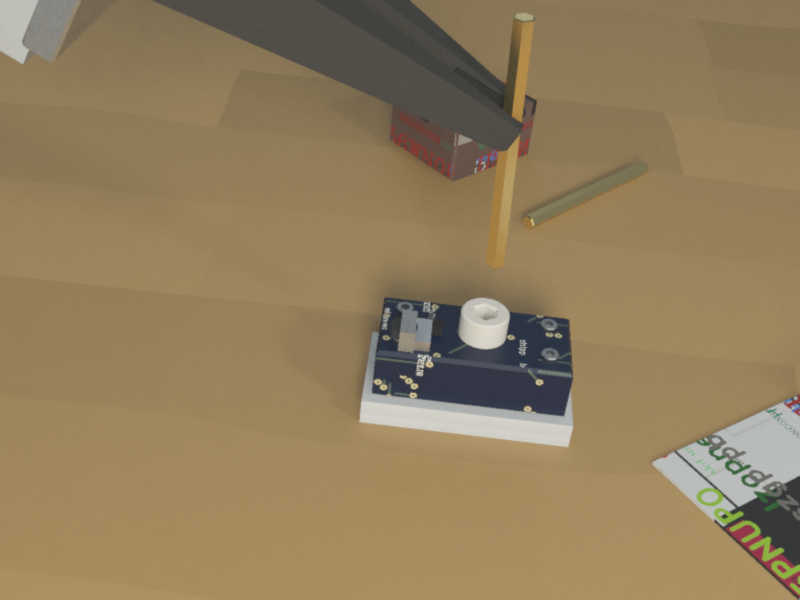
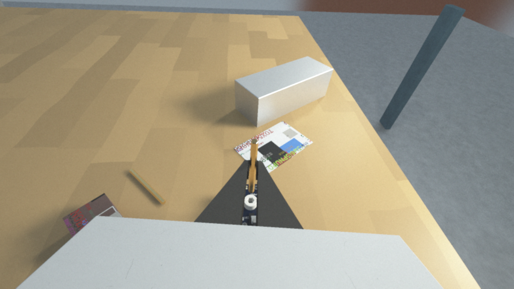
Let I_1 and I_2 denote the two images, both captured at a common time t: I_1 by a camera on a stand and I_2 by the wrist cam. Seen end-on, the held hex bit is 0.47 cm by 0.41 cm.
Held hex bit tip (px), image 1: [494, 263]
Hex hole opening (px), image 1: [485, 311]
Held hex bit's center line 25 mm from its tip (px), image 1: [506, 168]
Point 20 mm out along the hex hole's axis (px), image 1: [497, 241]
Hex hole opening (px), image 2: [250, 200]
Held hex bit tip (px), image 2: [251, 190]
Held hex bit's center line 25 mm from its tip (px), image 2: [252, 173]
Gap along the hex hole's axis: 14.1 mm
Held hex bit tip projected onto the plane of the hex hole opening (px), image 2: [250, 200]
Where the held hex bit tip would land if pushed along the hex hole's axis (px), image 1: [486, 312]
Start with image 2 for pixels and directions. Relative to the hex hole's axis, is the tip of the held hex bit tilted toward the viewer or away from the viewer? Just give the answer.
Away
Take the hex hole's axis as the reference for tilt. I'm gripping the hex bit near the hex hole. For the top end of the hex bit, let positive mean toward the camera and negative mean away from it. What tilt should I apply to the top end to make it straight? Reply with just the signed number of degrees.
-2
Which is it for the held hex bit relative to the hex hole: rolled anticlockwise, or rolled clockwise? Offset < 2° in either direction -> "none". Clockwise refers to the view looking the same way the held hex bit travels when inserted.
Clockwise
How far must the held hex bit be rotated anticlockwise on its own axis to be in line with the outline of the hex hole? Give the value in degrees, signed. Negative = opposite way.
6
